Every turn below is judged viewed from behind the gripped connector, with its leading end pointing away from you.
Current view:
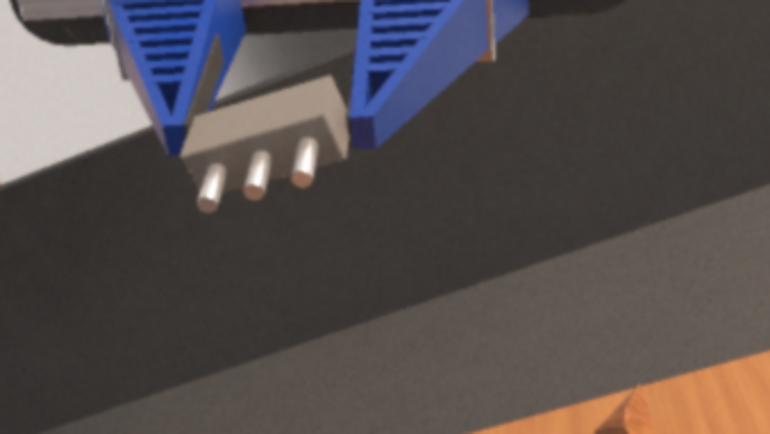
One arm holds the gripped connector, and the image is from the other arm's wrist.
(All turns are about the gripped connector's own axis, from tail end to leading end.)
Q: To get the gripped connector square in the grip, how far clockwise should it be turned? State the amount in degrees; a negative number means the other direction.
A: -16
